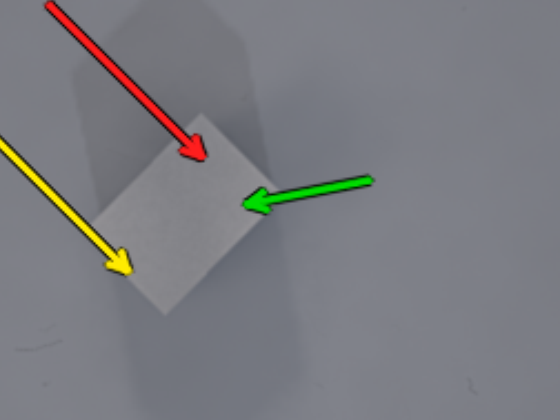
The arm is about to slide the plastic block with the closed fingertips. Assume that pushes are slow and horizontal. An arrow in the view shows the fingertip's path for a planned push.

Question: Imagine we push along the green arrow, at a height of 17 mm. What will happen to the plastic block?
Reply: It slides along with almost no turn.

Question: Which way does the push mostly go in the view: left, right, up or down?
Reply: left

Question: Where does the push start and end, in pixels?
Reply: From (369, 180) to (247, 204)
